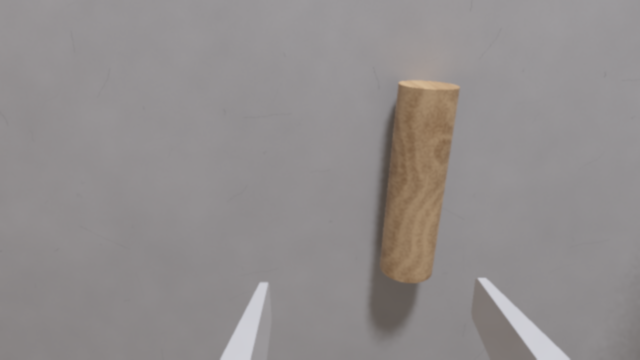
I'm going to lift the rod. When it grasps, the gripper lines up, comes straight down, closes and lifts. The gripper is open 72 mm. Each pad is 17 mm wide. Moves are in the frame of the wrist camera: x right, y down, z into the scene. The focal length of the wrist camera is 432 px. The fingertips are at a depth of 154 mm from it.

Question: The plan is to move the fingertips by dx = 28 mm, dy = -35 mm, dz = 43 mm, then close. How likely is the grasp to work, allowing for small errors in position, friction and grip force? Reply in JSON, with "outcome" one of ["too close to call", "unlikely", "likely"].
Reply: {"outcome": "too close to call"}

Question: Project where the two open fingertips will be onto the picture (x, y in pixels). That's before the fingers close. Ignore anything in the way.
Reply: (342, 198) and (501, 194)

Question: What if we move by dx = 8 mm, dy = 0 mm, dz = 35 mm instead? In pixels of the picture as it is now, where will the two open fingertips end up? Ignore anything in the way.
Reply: (298, 277) and (463, 274)

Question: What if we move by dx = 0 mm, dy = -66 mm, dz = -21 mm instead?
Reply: (262, 106) and (496, 100)
